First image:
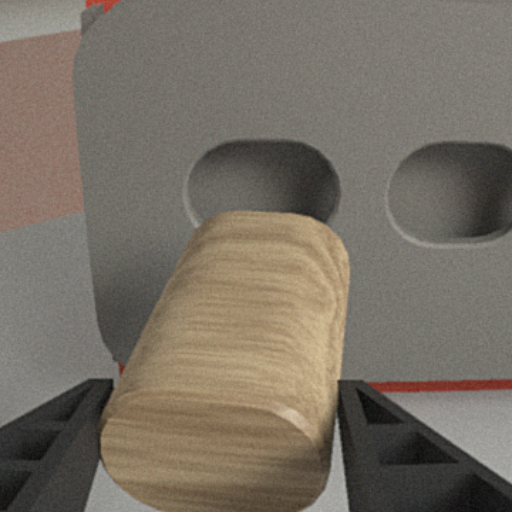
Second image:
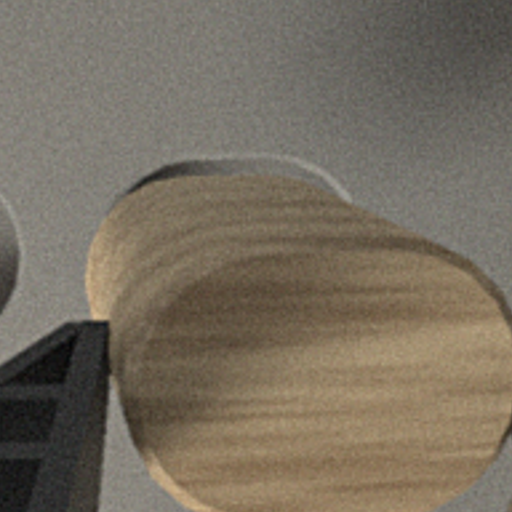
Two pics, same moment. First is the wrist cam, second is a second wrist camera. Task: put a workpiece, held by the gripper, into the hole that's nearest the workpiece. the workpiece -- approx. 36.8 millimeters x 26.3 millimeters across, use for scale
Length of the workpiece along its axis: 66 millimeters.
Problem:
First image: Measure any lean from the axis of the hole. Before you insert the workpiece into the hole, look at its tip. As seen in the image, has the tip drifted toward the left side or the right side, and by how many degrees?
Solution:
The right side, 7 degrees

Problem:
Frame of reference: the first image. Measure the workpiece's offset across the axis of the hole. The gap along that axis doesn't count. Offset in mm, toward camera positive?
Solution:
-2 mm

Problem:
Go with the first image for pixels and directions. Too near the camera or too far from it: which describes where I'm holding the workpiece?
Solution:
Too far from it.

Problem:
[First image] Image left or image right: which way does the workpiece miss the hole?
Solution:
Image right

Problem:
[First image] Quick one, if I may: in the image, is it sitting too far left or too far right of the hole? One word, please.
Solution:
right

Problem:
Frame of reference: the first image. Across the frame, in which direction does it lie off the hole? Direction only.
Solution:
right
